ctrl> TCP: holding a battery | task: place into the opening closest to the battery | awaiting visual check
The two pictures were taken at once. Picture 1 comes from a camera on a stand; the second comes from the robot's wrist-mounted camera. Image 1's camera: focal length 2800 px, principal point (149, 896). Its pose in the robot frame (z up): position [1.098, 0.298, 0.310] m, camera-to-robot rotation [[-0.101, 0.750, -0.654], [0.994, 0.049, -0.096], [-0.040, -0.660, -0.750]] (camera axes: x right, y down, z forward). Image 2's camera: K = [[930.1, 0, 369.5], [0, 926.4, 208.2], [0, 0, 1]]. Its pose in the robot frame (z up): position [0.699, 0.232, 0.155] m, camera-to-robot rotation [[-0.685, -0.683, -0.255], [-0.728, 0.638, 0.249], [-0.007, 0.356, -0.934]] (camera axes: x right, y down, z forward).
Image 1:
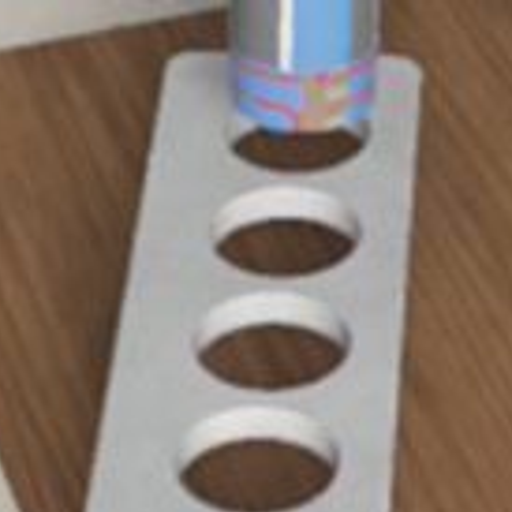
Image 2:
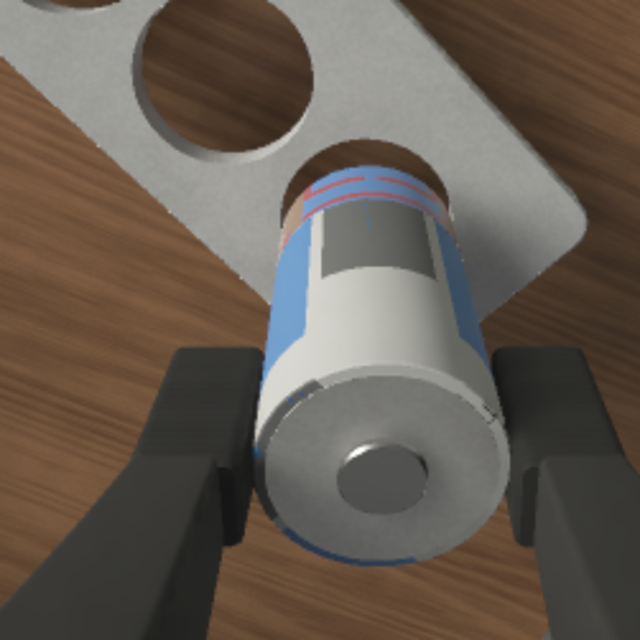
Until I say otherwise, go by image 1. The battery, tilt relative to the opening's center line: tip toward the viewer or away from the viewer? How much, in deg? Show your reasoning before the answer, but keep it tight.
If it were straight, the battery would be seen about 57° from end-on
It's seen about 61° from end-on
Its tail end leans 61 - 57 = 4° away from the viewer, so its tip points toward the viewer
Answer: 4° toward
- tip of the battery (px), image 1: (302, 96)
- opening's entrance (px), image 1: (297, 131)
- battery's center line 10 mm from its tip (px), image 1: (303, 44)
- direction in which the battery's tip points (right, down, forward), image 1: [0.01, 0.71, 0.70]
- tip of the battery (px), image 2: (368, 246)
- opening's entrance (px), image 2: (366, 221)
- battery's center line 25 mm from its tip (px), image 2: (373, 337)
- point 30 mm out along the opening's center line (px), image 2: (363, 309)
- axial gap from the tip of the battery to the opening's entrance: 6.4 mm
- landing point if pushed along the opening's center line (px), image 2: (368, 229)
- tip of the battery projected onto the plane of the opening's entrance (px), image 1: (302, 127)
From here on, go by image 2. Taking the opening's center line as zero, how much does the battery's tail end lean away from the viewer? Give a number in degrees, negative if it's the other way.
4
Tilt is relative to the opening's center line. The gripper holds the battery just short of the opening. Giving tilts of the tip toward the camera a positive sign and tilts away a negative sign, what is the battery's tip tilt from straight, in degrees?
+4°
